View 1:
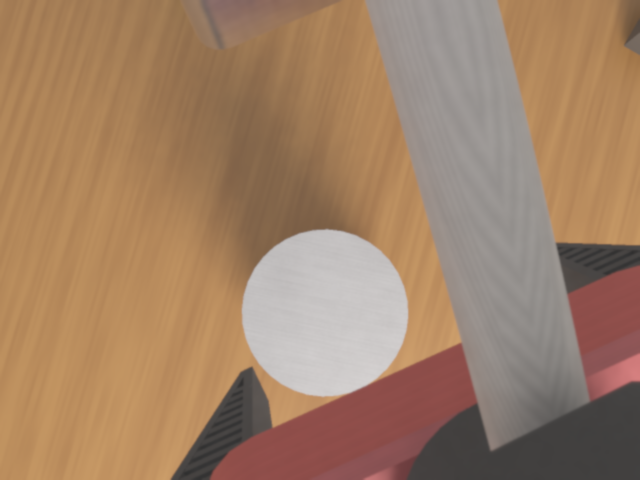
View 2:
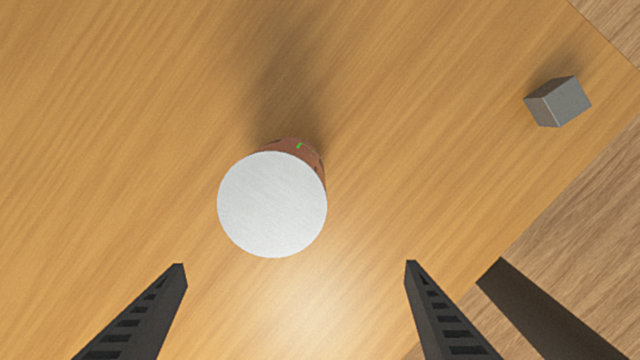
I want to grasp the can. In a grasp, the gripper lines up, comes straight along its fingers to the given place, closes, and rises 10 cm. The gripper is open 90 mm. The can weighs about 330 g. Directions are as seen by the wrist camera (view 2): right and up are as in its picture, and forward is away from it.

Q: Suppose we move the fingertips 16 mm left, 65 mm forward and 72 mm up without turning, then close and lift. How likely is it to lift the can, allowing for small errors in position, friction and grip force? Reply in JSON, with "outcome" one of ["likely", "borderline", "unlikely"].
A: {"outcome": "unlikely"}

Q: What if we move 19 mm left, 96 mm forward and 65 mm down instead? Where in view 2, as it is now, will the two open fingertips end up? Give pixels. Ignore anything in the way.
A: (210, 332) and (343, 331)

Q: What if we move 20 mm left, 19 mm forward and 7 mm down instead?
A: (158, 279) and (352, 276)
